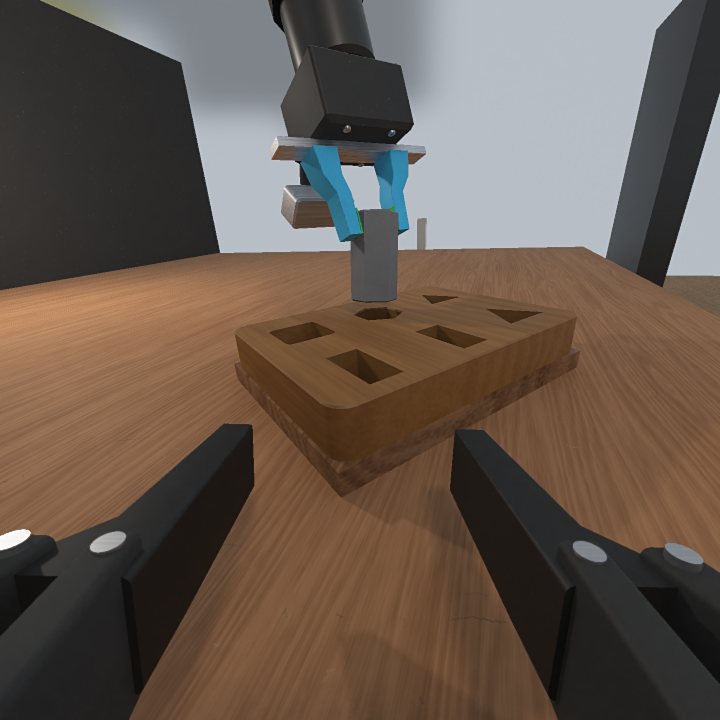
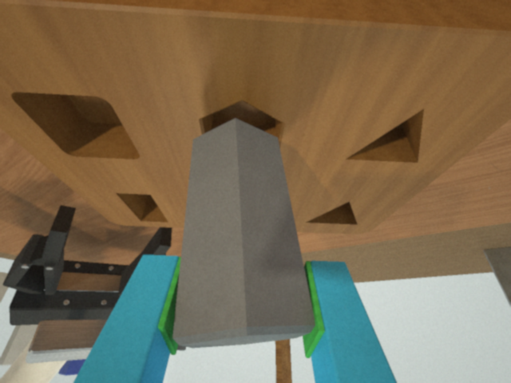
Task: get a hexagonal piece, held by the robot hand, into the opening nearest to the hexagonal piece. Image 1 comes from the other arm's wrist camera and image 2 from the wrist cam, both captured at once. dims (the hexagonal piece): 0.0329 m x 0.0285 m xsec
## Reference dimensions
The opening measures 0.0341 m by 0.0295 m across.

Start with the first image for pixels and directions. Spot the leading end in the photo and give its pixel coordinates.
[374, 300]
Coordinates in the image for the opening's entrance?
[378, 313]
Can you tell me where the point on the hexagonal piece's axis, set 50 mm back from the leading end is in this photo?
[374, 225]
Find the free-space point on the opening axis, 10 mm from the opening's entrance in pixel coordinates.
[377, 299]
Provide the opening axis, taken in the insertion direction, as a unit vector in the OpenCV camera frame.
[0.05, 0.92, 0.39]
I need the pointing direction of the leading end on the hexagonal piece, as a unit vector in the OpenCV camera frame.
[0.01, 0.96, 0.28]
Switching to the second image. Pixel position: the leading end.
[236, 153]
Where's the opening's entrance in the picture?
[242, 138]
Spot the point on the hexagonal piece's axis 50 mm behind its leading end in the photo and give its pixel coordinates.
[243, 299]
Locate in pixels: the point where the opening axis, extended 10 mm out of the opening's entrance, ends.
[240, 158]
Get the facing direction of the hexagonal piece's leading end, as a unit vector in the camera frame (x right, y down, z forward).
[-0.08, -0.81, 0.58]
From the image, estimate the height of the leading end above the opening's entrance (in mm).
9.4 mm
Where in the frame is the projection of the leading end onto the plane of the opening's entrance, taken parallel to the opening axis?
[237, 134]
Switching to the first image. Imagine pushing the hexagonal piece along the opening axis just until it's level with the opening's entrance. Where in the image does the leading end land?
[374, 313]
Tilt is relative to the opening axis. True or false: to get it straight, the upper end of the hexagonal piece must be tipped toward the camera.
True
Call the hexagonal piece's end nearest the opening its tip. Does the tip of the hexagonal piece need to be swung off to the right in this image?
Yes.
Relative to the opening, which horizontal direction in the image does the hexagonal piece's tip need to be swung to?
Right
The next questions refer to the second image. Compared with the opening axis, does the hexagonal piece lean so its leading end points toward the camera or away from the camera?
Away
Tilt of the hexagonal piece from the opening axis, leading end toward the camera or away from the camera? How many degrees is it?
Away, 5°
